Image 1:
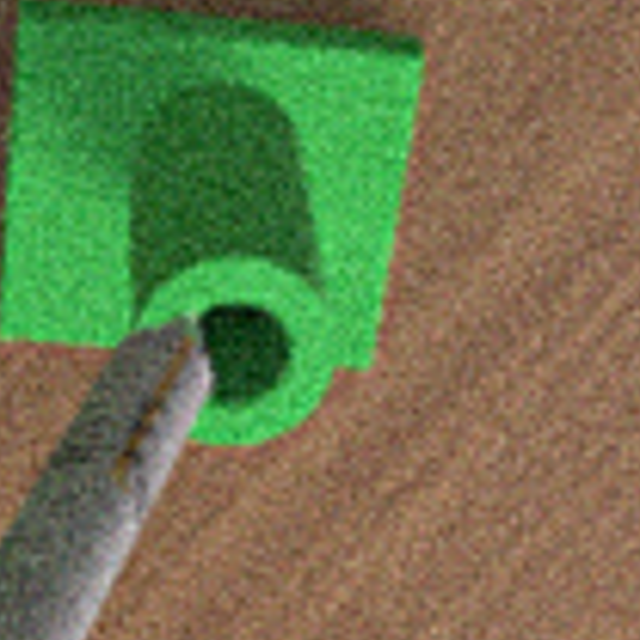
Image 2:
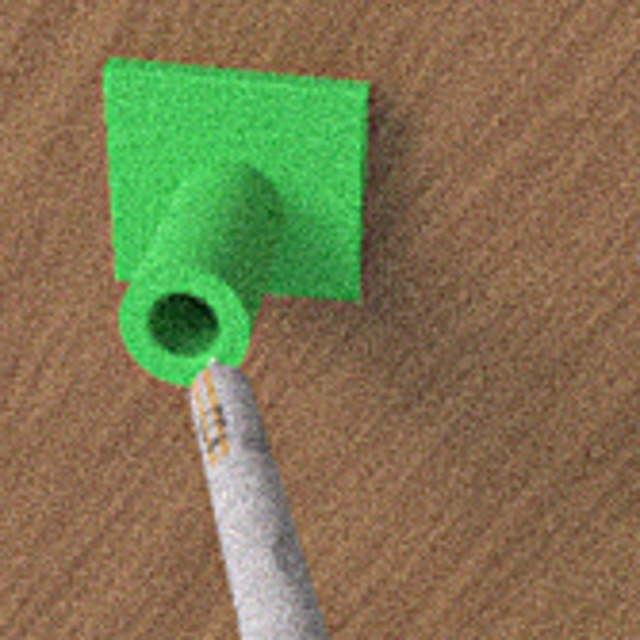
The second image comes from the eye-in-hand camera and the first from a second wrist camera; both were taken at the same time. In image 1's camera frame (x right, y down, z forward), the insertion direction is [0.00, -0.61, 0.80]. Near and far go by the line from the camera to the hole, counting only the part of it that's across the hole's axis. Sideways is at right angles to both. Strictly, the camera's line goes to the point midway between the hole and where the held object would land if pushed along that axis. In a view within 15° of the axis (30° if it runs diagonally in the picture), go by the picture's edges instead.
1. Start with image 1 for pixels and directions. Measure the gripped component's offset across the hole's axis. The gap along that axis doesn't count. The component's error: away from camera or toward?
Toward the camera.

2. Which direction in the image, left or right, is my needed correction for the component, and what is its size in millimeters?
Right, 4.4 mm

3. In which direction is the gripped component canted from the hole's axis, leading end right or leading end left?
Right

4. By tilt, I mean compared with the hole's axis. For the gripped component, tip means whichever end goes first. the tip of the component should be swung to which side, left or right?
left
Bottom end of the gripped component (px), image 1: (191, 315)
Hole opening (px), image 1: (233, 354)
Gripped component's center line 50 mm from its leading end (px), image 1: (70, 536)
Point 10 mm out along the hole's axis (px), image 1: (237, 393)
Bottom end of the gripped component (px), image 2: (213, 360)
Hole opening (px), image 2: (184, 327)
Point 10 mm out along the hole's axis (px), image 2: (175, 351)
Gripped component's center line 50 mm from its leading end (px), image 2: (247, 492)
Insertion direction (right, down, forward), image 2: [0.00, -0.61, 0.80]
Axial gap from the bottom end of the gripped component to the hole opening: 0.19 cm
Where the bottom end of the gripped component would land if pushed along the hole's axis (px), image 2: (215, 356)
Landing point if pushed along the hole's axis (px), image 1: (191, 308)
